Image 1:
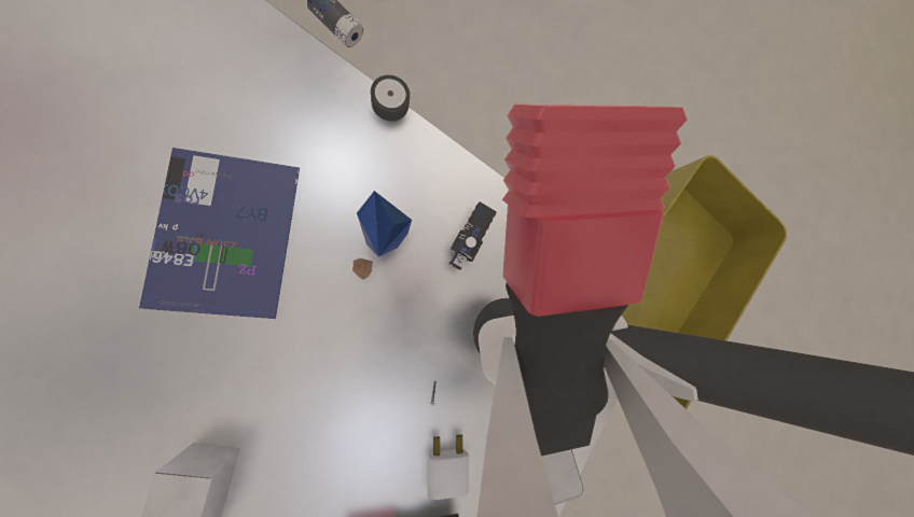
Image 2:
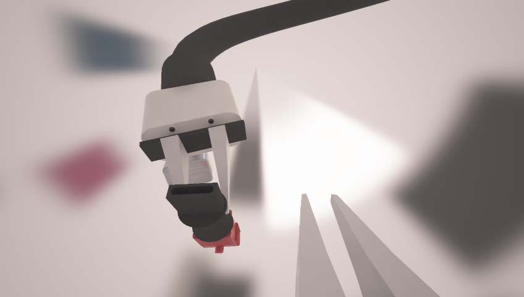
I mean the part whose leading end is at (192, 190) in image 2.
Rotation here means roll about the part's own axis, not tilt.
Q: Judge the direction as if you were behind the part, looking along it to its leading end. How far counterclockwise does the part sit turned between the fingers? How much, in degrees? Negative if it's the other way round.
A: 14.1

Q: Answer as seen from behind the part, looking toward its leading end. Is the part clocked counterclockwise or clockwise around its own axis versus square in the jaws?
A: counterclockwise

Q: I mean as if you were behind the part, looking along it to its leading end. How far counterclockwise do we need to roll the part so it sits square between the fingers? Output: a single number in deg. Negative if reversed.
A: -14.1

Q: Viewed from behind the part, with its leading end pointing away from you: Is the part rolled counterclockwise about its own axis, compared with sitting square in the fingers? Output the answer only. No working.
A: yes
